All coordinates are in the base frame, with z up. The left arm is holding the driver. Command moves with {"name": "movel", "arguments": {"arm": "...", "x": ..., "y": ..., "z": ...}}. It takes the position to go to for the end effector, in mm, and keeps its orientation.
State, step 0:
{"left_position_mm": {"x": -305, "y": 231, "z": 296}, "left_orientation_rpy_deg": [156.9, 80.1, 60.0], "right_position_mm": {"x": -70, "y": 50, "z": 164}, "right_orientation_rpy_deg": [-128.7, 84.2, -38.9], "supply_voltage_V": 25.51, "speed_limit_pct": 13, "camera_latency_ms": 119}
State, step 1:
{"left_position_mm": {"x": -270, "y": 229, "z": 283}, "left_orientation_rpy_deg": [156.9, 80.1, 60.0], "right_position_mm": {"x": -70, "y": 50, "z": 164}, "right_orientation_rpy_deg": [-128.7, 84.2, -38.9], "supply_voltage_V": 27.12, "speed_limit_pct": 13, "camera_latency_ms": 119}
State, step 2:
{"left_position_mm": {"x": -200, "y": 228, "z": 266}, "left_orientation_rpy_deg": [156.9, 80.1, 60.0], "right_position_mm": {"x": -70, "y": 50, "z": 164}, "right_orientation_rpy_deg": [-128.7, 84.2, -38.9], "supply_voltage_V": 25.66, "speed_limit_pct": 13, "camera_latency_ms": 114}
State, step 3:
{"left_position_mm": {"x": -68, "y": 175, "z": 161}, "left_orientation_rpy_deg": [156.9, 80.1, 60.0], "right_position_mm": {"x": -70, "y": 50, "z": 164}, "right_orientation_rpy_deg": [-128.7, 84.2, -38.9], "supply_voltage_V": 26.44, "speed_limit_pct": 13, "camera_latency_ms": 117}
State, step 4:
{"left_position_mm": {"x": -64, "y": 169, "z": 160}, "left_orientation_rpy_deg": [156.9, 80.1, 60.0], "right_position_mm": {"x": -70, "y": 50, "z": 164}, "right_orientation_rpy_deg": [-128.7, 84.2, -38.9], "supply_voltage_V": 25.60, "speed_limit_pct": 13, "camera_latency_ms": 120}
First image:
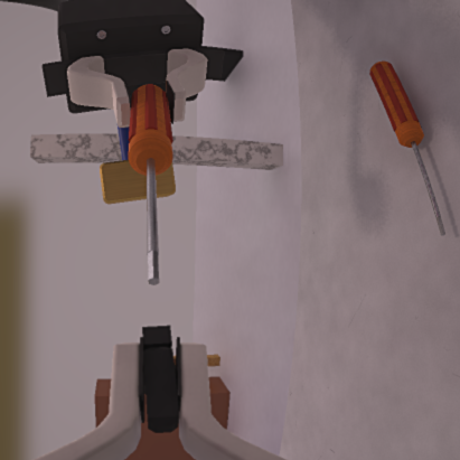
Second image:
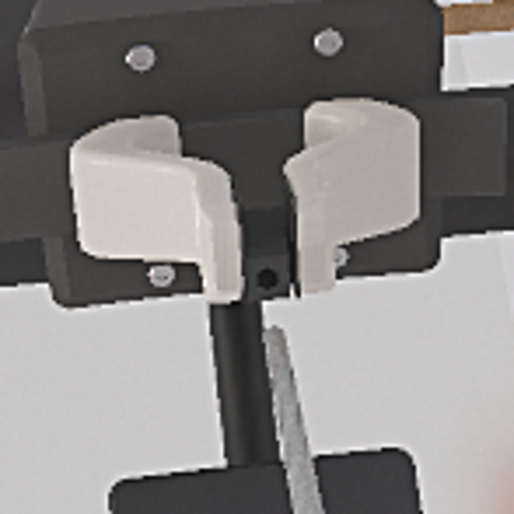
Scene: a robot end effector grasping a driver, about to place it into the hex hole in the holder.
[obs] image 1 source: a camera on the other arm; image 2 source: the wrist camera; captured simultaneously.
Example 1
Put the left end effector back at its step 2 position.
{"name": "movel", "arguments": {"arm": "left", "x": -200, "y": 228, "z": 266}}
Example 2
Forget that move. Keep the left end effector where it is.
{"name": "movel", "arguments": {"arm": "left", "x": -64, "y": 169, "z": 160}}
